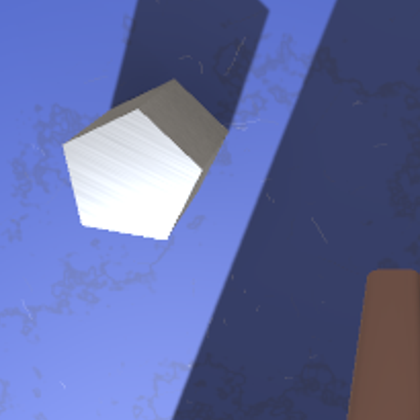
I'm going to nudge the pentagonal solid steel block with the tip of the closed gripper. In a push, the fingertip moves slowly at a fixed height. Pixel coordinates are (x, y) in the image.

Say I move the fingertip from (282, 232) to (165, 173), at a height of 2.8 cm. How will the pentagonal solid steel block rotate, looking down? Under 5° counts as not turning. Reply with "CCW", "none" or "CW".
none

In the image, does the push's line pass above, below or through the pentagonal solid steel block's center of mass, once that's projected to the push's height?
Through it

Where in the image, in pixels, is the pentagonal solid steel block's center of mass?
(150, 157)
